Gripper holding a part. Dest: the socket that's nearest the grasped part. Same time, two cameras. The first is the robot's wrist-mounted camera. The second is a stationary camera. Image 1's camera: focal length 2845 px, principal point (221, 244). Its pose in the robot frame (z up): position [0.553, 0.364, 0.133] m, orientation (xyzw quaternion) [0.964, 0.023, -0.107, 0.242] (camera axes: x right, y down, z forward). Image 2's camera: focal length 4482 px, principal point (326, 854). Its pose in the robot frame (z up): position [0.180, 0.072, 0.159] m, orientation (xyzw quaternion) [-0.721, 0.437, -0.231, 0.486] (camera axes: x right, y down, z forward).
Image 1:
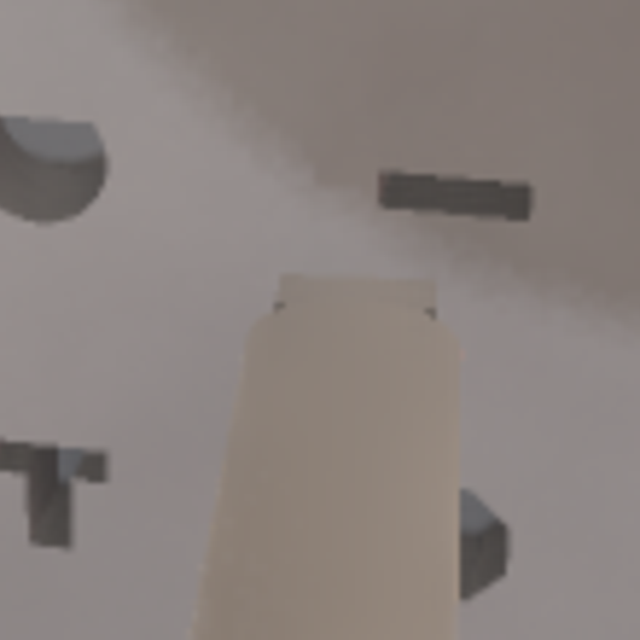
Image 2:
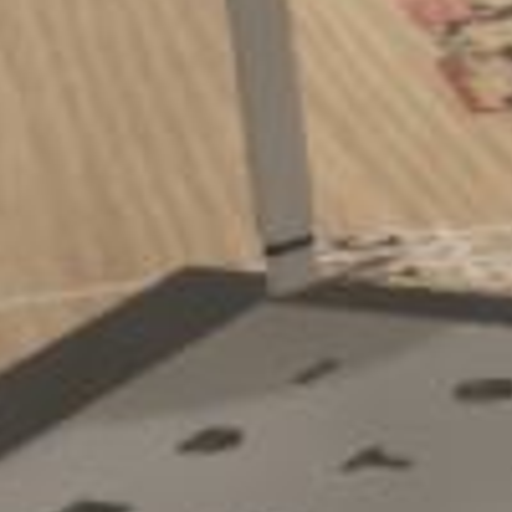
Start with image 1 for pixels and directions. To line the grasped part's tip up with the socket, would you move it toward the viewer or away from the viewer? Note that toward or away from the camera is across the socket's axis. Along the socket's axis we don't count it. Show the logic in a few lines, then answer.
Image 1: tip at (358, 293), socket at (454, 196)
Image 2: tip at (294, 288), socket at (316, 371)
Let g be the gap along the axis, d the offset away from image 1's camera, and s the offset to the right in image 1
s ≈ -2.7 mm
In image 1 it looks 5.4 mm out along the axis: 0.47 g + 0.88 d + 0.02 s = 5.4
In image 2 it looks 8.3 mm out along the axis: 0.95 g - 0.24 d + 0.21 s = 8.3
Solving: g = 9.6 mm, d = 1.1 mm
Answer: toward
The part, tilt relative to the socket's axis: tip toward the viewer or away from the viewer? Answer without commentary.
away
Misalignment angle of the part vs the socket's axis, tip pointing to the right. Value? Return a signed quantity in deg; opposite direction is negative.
-6
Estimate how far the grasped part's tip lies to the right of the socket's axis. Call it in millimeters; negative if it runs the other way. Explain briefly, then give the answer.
Tip at (358, 293), socket at (454, 196)
Gap along the axis ≈ 9.7 mm
Pushed straight in, it lands at (394, 195)
Its miss has a component of 56.9 px to the left
Scale that way ≈ 21.3 px/mm
Offset = 56.9 / 21.3 = 2.7 mm
Answer: -2.7
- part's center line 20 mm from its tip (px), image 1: (338, 493)
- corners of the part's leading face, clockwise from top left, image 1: (280, 273), (437, 279), (436, 313), (280, 307)
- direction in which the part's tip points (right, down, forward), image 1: [0.08, -0.36, 0.93]
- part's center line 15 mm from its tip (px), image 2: (275, 135)
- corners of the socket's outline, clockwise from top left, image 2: (289, 382), (326, 359), (343, 361), (305, 384)
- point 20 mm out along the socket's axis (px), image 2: (297, 177)
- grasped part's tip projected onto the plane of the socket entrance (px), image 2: (303, 381)
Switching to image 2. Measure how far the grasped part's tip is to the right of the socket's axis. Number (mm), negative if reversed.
-1.3
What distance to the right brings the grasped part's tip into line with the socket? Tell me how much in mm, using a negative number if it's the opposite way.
+1.3
